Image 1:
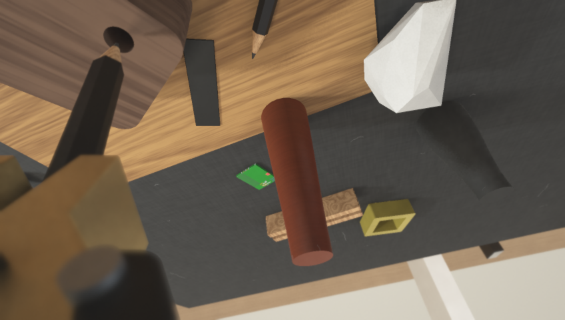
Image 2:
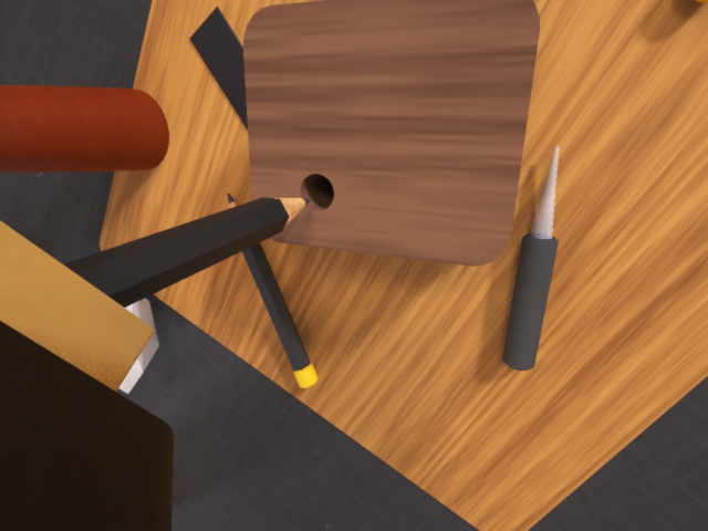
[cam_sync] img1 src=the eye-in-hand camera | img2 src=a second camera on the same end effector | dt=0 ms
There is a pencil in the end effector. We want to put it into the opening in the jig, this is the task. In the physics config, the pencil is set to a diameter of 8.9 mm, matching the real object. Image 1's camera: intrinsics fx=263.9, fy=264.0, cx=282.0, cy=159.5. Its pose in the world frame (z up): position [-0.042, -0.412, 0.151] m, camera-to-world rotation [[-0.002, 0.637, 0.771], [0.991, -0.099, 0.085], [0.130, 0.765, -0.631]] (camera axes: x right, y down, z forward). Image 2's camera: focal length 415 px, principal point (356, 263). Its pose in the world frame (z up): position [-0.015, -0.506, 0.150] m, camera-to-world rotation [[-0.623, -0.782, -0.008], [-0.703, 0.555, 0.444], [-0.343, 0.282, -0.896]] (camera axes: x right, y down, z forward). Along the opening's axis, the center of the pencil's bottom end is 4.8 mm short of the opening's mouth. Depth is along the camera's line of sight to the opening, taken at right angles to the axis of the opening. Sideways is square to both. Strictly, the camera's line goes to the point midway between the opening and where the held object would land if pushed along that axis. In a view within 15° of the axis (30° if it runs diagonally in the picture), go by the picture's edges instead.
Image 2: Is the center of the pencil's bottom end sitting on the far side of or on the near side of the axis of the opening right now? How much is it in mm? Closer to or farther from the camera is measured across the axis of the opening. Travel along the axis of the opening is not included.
0.5 mm to the far side
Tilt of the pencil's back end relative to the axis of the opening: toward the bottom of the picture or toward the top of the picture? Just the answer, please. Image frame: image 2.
Down
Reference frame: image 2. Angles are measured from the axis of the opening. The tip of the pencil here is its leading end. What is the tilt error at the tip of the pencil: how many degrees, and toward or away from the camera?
5.3° toward the camera
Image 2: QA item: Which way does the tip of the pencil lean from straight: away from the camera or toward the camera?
The tip leans 5.3° toward the camera.
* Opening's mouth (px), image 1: (119, 40)
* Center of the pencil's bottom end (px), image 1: (117, 43)
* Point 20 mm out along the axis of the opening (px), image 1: (103, 69)
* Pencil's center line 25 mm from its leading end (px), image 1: (103, 83)
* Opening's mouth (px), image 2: (316, 192)
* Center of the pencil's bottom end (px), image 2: (308, 200)
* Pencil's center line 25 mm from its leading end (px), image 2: (248, 224)
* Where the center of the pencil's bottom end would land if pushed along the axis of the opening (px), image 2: (316, 197)
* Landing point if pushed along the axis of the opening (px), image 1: (120, 37)
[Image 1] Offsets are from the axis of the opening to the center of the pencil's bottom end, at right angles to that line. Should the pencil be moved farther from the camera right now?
Yes
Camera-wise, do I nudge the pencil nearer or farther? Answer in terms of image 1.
farther
